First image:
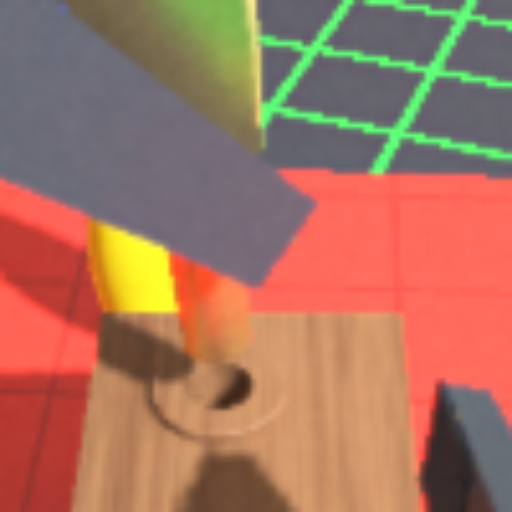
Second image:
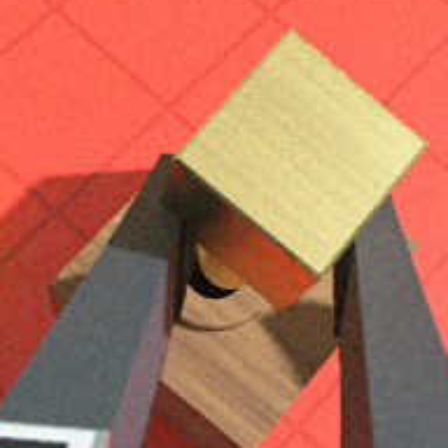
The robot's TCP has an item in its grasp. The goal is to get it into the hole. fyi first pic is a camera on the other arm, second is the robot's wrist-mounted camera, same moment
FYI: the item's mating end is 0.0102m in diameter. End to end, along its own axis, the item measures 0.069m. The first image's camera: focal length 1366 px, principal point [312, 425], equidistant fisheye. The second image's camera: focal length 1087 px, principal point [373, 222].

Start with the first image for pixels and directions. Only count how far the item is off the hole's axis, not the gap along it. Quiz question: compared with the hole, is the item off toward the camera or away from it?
Toward it

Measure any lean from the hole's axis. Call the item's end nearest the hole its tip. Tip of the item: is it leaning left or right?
Right.

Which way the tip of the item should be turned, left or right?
It should be turned to the left.

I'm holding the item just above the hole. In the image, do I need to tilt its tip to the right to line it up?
No

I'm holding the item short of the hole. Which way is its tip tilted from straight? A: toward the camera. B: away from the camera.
B
